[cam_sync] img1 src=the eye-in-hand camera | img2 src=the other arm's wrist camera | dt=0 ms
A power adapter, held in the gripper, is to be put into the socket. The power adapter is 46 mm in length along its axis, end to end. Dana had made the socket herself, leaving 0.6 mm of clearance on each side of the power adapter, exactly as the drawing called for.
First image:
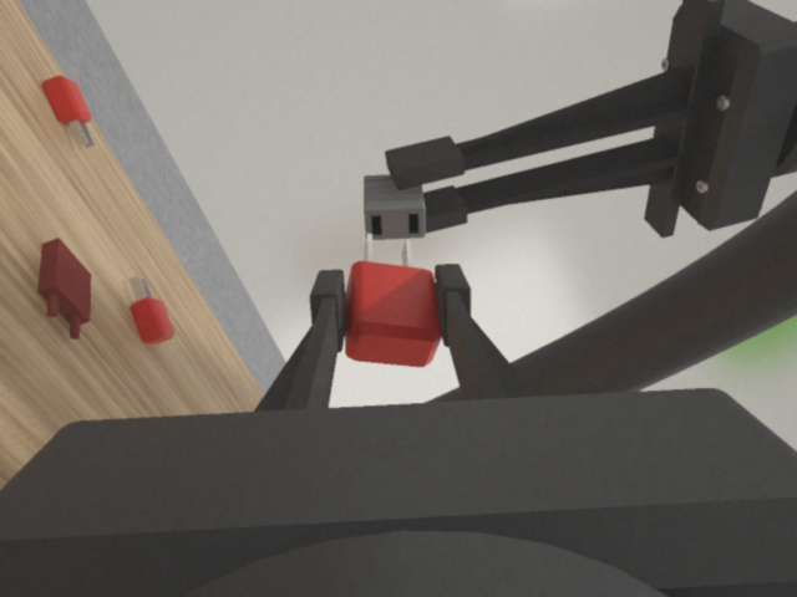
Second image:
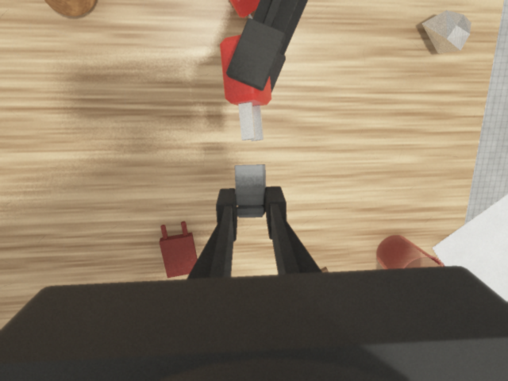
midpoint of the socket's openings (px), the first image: (395, 224)
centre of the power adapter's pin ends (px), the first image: (386, 242)
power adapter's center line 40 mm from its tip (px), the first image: (392, 334)
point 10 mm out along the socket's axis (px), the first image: (396, 242)
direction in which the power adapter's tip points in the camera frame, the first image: [-0.05, -0.71, 0.70]
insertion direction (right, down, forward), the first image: [-0.04, -0.67, 0.74]
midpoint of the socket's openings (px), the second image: (250, 164)
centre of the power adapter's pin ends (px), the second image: (253, 140)
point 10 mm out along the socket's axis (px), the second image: (250, 143)
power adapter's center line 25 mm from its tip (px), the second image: (248, 87)
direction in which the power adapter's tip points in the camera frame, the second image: [0.09, 0.99, 0.07]
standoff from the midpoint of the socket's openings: 12 mm
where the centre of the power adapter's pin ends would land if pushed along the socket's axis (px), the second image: (253, 164)
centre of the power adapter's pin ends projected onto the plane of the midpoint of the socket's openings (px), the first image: (385, 222)

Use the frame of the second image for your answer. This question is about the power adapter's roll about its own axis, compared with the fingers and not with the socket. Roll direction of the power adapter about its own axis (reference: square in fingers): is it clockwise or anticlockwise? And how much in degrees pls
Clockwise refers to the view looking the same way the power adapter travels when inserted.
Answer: clockwise, 14°

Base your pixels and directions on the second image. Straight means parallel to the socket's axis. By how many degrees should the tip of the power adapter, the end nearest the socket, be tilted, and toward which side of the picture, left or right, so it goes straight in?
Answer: 4° to the left

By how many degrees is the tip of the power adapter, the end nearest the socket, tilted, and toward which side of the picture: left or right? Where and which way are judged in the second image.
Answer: 4° to the right

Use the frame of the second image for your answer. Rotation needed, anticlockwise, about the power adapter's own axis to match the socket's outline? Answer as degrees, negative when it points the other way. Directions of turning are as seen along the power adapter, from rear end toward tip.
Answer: 14

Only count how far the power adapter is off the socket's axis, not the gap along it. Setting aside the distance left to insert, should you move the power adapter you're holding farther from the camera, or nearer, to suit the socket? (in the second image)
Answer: Nearer

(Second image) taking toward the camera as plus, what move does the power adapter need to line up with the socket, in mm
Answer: +3 mm

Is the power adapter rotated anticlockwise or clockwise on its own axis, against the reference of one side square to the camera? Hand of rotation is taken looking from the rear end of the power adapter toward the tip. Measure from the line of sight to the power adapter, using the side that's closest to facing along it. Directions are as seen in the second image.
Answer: clockwise

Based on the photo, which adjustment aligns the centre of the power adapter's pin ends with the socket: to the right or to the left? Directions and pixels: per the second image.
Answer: left

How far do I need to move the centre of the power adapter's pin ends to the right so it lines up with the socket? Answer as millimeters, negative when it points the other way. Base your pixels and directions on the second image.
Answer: -1

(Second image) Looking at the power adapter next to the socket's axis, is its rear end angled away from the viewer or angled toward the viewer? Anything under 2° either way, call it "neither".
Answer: neither

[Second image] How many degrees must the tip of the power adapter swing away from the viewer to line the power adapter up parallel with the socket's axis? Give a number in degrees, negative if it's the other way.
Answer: 0

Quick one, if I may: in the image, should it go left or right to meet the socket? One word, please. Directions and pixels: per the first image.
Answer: right

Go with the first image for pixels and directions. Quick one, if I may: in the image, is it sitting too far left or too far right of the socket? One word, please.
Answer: left
